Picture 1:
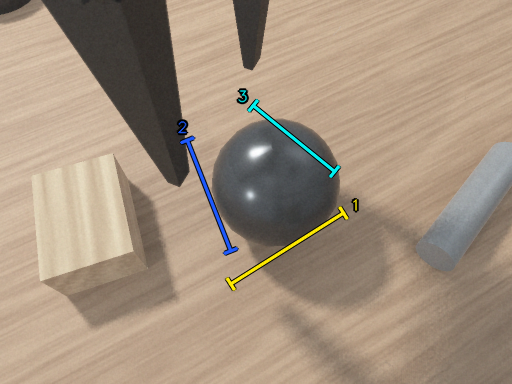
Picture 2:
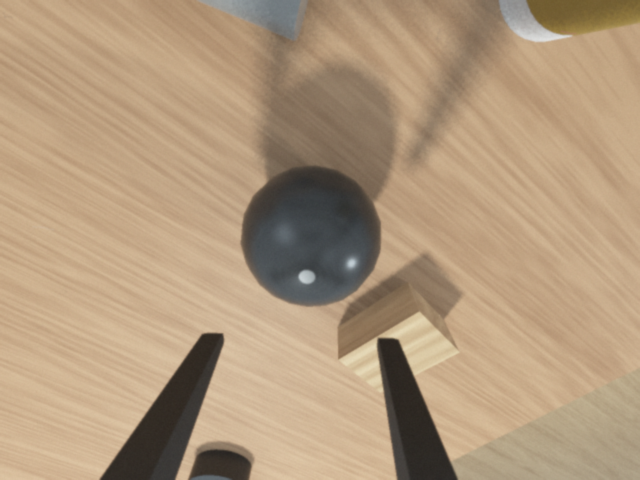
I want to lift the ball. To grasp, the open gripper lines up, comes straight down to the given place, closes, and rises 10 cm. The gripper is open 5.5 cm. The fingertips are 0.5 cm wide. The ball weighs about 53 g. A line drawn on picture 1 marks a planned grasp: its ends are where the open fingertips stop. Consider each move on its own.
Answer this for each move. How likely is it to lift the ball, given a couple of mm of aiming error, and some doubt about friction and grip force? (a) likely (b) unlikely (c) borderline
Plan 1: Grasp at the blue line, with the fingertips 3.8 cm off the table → b
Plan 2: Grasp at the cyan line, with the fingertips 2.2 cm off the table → b
